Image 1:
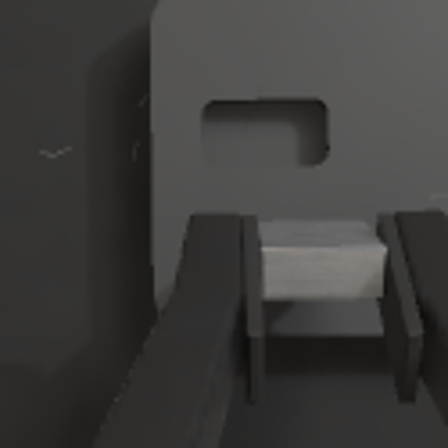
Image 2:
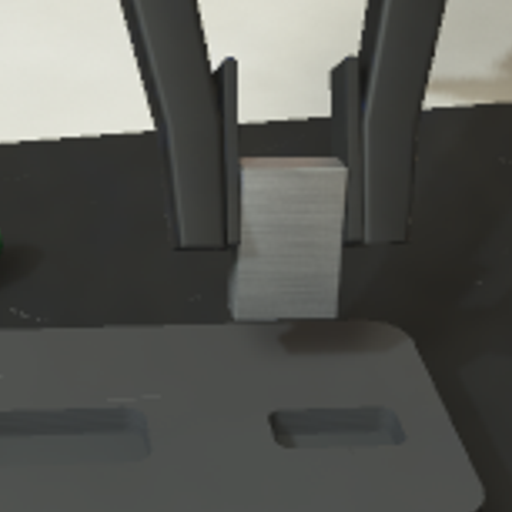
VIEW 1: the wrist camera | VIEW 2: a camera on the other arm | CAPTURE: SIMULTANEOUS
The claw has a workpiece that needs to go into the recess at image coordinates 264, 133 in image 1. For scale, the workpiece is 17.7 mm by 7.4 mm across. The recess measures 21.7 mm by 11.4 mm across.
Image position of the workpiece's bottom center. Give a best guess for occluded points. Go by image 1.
[309, 243]
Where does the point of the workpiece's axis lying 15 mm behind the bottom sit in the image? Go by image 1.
[317, 259]
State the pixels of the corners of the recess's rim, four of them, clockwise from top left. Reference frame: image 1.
[201, 100], [328, 98], [328, 165], [201, 167]
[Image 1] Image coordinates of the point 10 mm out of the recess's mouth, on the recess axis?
[267, 127]
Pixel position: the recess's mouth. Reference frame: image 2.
[336, 427]
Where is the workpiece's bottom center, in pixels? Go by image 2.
[282, 313]
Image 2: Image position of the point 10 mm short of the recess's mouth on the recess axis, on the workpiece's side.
[342, 376]
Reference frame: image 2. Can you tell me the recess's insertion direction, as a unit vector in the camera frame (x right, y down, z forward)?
[-0.01, 0.83, 0.56]
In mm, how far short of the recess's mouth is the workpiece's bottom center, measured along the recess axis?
11.1 mm
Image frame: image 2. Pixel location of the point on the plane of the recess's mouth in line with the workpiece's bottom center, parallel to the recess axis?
[277, 368]
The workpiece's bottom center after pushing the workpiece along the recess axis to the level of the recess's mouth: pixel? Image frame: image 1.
[304, 242]
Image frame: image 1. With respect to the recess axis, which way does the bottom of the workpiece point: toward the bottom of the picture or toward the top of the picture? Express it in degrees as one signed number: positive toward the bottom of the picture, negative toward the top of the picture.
-9
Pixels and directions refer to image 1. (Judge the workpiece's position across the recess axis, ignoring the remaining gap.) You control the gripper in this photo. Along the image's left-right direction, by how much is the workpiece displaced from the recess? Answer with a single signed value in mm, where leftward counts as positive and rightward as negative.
-6.9 mm
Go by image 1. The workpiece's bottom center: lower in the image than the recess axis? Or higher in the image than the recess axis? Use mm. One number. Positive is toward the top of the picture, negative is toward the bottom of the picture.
-18.7
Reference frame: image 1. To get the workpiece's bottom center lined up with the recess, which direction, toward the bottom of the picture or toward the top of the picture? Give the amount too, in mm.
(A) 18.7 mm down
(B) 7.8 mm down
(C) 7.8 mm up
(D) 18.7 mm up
D
